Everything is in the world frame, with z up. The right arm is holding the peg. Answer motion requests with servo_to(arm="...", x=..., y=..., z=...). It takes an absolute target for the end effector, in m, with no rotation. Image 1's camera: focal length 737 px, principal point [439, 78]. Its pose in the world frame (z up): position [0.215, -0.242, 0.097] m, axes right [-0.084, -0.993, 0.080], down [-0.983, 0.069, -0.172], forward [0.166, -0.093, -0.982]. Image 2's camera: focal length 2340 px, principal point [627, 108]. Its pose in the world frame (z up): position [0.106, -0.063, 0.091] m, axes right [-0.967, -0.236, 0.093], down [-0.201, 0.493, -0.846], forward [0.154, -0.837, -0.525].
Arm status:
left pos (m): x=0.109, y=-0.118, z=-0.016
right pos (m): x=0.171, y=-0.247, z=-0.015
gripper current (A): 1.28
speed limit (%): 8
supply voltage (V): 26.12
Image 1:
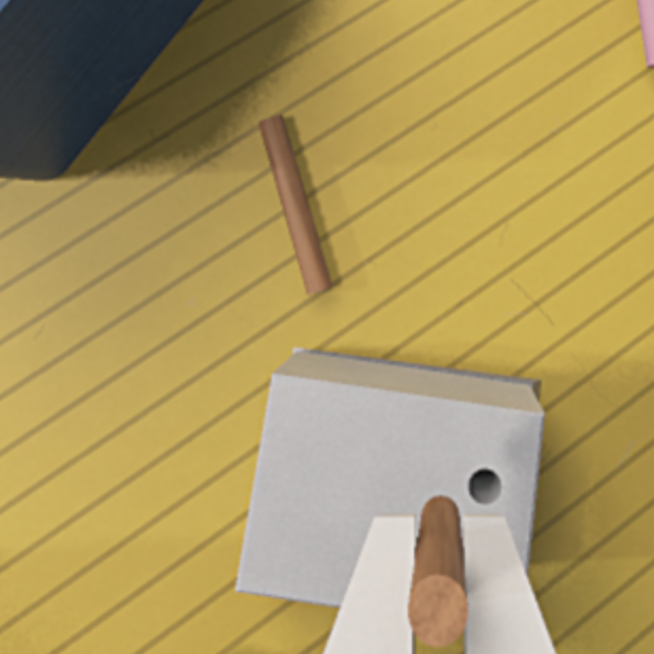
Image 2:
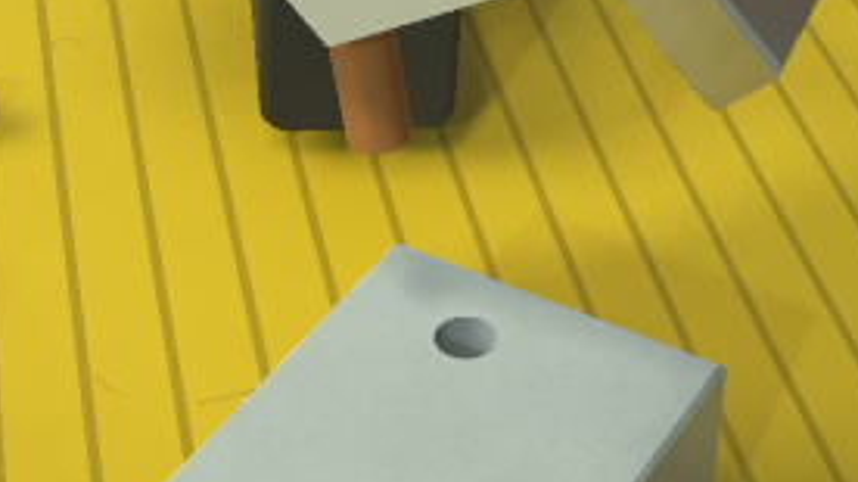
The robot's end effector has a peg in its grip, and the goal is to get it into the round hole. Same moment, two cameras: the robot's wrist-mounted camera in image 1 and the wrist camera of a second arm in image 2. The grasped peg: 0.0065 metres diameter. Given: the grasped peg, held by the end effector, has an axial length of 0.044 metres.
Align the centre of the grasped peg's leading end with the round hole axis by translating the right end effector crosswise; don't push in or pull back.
servo_to(arm="right", x=0.164, y=-0.256, z=-0.014)

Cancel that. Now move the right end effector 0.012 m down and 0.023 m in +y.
servo_to(arm="right", x=0.171, y=-0.224, z=-0.027)
